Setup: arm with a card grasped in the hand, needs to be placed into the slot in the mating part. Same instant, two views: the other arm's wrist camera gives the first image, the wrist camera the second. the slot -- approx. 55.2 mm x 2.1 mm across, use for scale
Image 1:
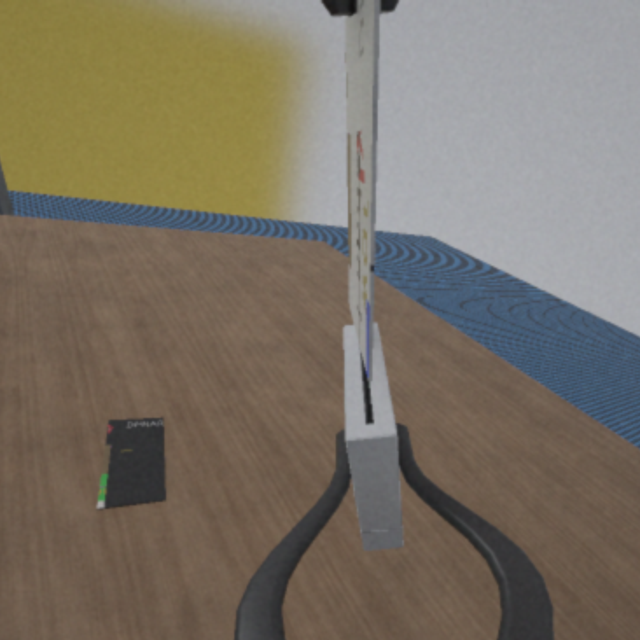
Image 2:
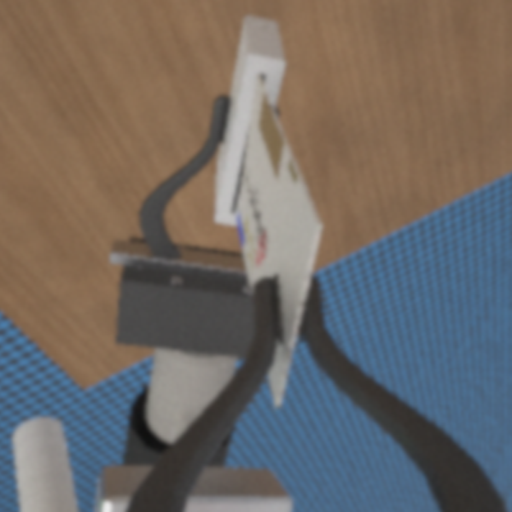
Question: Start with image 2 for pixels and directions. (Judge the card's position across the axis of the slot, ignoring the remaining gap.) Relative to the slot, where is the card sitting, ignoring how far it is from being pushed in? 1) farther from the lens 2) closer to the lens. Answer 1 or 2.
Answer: 2

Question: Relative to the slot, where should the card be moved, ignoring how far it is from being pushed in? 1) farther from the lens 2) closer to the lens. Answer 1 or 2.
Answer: 1

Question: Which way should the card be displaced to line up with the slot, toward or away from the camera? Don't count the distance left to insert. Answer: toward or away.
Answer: away

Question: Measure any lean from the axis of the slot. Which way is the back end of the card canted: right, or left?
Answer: It's canted right.

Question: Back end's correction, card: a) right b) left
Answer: b

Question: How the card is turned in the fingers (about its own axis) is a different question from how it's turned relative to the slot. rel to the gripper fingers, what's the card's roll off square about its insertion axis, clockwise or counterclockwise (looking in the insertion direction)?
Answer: clockwise

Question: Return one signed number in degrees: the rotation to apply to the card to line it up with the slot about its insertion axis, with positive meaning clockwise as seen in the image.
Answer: 4

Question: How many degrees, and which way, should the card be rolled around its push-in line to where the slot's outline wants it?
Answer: 4° clockwise.
